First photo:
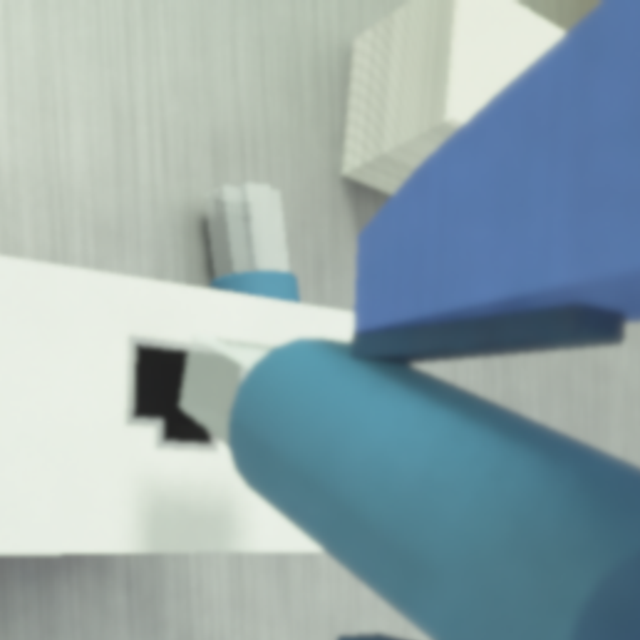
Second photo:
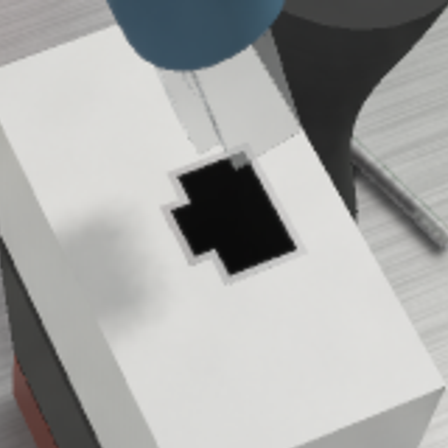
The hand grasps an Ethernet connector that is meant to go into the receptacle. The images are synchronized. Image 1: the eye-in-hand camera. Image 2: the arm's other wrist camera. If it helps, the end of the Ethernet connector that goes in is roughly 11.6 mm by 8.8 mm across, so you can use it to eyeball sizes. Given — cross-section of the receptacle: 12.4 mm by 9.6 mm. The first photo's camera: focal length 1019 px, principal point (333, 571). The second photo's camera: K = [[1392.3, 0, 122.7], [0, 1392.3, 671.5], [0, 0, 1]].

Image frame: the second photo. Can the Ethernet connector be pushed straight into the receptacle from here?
No. Swing the Ethernet connector's rear end 17.5 deg right and 4.4 deg away from the camera, pivoting on its tip. Shift the Ethernet connector 0.7 mm right and 1.4 mm toward the camera. Then push it straight in.
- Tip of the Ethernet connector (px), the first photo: (243, 377)
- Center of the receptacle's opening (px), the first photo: (188, 386)
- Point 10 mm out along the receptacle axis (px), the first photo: (237, 381)
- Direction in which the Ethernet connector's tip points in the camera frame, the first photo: [-0.47, -0.39, 0.79]
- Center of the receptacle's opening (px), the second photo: (236, 212)
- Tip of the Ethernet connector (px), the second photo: (242, 104)
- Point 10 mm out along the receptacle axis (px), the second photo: (244, 146)
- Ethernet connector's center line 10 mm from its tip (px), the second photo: (214, 30)
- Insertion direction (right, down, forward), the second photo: [0.00, 0.29, 0.96]
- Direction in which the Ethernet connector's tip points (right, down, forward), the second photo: [0.31, 0.24, 0.92]
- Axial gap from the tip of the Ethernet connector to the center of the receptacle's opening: 13.8 mm
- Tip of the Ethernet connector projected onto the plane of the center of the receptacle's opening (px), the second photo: (231, 200)
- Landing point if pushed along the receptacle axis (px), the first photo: (175, 383)
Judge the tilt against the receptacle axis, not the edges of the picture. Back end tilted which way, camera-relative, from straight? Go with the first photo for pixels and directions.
Toward the camera.
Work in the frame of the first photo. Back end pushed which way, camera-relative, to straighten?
Away from the camera.
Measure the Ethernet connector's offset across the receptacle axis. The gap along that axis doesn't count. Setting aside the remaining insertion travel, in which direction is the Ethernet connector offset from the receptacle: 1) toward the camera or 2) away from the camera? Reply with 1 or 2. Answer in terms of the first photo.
1
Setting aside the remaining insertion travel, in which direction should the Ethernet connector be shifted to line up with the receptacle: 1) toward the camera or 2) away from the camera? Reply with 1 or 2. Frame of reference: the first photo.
2
